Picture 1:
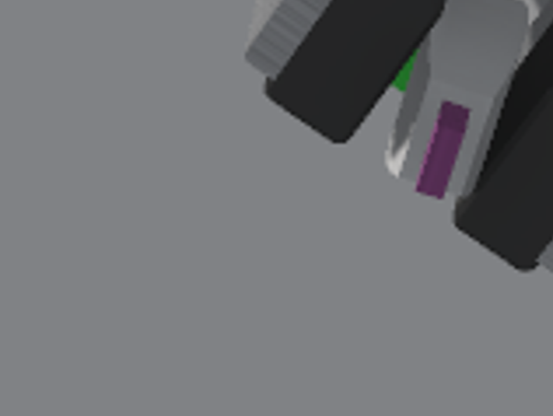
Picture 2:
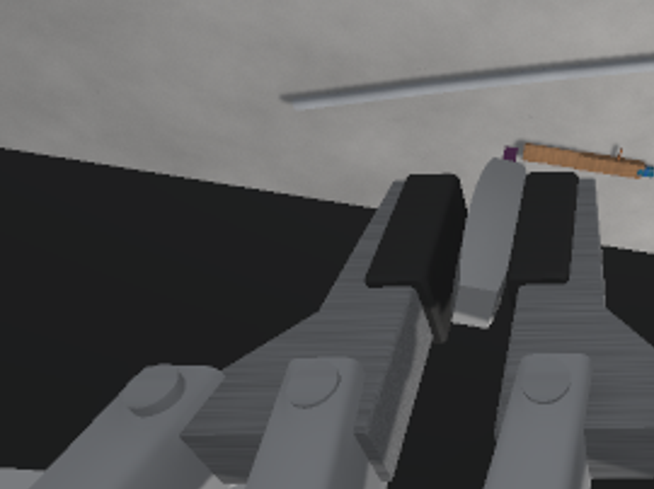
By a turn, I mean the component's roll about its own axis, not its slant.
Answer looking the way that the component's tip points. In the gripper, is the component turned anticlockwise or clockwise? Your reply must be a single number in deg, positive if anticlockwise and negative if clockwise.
-18
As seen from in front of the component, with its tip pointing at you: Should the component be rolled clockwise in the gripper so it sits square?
yes
